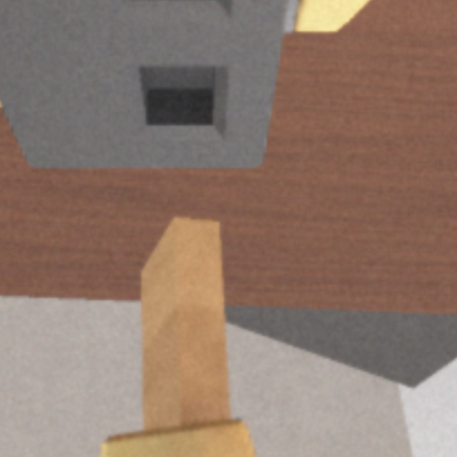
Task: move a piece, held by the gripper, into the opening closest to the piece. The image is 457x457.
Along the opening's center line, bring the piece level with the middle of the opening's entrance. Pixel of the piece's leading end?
(179, 92)
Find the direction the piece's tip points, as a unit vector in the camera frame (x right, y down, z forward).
[-0.04, -0.86, 0.50]
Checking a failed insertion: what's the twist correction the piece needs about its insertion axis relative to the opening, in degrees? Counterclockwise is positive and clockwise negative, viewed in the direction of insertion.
17.5°
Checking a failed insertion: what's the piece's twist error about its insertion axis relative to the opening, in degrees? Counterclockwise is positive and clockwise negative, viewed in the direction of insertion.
-17.5°
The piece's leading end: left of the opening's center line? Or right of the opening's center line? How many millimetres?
0 mm
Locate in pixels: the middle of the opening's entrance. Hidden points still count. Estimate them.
(177, 106)
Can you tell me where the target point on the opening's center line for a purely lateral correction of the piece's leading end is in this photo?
(176, 255)
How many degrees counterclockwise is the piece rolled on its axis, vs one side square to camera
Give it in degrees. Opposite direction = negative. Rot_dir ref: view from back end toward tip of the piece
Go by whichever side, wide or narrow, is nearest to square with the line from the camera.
-16.9
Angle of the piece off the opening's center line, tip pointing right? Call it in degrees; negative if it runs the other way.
-2.3
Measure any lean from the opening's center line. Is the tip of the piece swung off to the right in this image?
No.
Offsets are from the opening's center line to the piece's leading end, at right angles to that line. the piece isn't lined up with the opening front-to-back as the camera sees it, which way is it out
forward, toward the camera
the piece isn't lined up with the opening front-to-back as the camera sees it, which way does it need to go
back, away from the camera
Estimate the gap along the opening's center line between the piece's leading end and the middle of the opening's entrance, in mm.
23
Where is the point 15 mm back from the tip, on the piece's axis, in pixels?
(181, 350)
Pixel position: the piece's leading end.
(178, 245)
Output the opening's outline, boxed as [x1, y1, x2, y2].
[137, 72, 214, 136]
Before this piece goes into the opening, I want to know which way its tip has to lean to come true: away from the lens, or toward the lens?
Toward the lens
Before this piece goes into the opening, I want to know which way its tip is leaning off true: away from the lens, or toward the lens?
Away from the lens
